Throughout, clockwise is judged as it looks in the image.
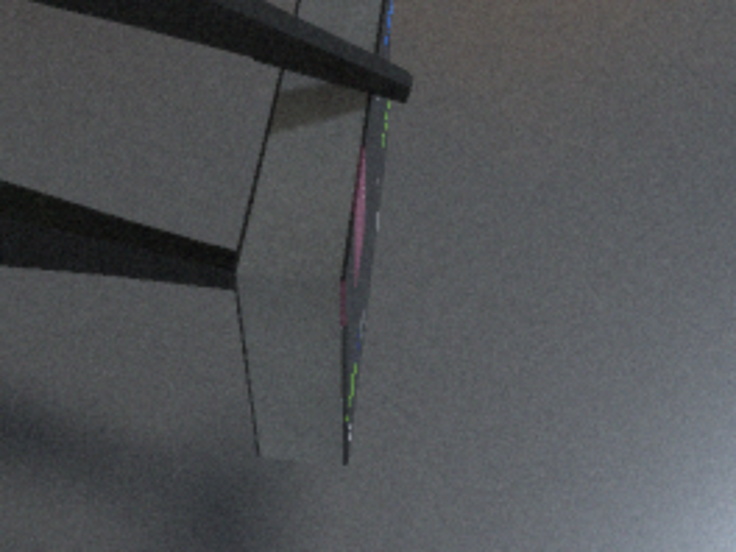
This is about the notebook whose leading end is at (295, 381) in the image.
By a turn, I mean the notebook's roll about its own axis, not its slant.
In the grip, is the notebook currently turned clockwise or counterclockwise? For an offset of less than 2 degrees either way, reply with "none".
Counterclockwise
